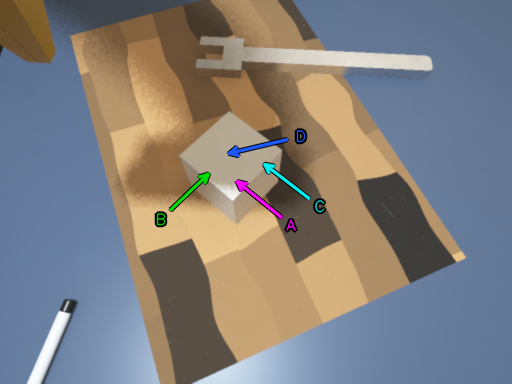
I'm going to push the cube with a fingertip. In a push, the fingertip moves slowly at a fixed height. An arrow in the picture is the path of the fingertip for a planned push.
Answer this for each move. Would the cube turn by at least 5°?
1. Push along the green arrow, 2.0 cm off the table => Yes
